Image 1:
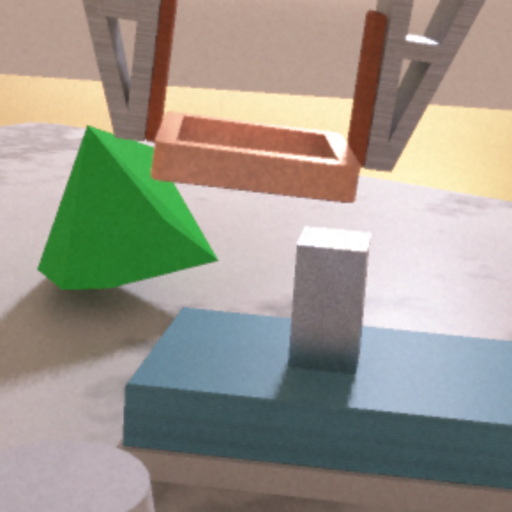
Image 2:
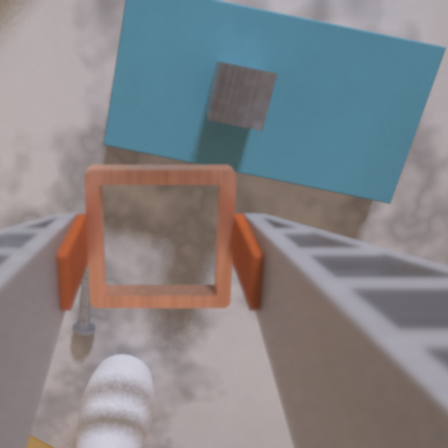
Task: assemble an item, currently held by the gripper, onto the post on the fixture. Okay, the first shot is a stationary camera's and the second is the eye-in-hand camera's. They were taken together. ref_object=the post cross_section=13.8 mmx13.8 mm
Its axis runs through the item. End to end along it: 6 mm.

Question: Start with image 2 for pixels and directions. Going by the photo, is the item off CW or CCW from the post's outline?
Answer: It's off 11° CCW.
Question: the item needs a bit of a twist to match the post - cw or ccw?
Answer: cw
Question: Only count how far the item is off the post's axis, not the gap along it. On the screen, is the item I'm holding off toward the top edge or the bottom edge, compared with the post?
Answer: bottom
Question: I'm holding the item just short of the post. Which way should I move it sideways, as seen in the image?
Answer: Right.
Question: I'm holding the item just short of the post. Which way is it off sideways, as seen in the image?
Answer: Left.
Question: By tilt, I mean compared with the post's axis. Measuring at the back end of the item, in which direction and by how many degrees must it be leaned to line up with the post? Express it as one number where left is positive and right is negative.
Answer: +4°
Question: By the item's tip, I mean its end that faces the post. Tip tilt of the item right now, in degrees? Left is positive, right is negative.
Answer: +4°
